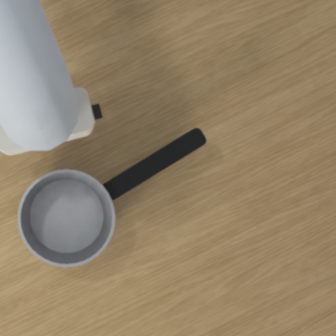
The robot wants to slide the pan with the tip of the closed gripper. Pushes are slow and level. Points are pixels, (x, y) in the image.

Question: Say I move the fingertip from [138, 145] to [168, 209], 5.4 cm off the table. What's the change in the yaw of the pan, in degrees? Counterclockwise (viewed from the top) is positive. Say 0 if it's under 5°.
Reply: -36
